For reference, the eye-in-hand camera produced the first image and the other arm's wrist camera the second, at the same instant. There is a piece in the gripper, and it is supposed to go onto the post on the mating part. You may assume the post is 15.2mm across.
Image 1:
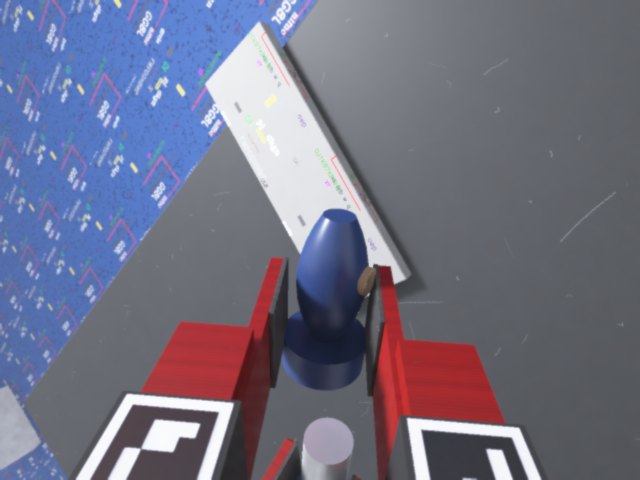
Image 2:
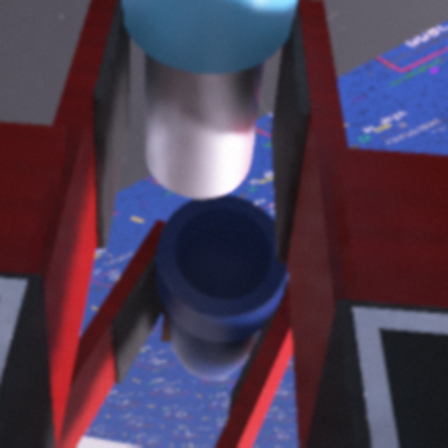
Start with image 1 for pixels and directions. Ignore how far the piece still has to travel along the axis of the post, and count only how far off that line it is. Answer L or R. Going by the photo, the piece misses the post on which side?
L

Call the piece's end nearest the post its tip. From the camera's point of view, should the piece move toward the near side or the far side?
Toward the near side.

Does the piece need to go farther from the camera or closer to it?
Closer to the camera, by 3.6 mm.
